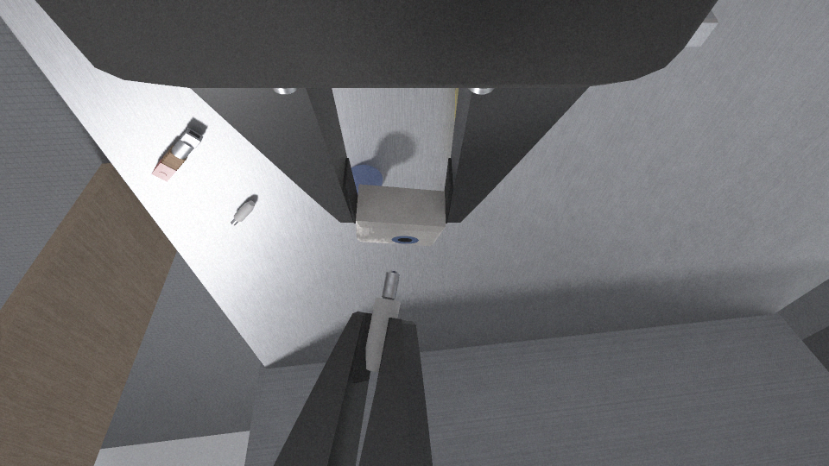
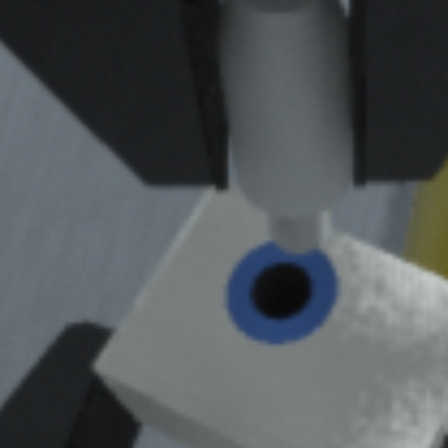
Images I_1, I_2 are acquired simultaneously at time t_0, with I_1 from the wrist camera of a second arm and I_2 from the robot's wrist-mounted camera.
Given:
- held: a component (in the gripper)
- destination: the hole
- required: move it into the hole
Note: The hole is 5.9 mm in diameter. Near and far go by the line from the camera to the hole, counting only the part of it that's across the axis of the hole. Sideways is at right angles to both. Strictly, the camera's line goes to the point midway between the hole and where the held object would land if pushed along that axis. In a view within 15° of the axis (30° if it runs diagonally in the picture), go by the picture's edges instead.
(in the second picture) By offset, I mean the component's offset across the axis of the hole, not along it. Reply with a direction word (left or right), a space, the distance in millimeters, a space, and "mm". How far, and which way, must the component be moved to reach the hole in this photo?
left 4.0 mm

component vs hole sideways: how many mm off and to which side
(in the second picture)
4.0 mm, right

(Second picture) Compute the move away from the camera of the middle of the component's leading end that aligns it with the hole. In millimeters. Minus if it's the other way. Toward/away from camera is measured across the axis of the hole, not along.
2.1

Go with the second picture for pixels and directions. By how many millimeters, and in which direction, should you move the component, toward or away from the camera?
2.1 mm away from the camera

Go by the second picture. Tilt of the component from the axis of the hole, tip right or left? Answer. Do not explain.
Left

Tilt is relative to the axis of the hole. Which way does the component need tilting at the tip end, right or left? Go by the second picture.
Right
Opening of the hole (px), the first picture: (405, 240)
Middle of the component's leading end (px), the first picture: (393, 271)
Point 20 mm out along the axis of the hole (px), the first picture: (403, 290)
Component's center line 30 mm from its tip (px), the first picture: (378, 350)
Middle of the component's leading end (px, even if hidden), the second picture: (300, 229)
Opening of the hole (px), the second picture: (281, 290)
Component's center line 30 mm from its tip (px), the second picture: (283, 33)
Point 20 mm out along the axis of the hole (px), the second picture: (227, 192)
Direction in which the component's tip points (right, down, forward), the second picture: [-0.01, 0.48, 0.88]
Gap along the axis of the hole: 12.4 mm
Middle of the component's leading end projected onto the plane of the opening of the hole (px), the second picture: (329, 288)
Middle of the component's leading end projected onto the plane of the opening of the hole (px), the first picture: (394, 240)
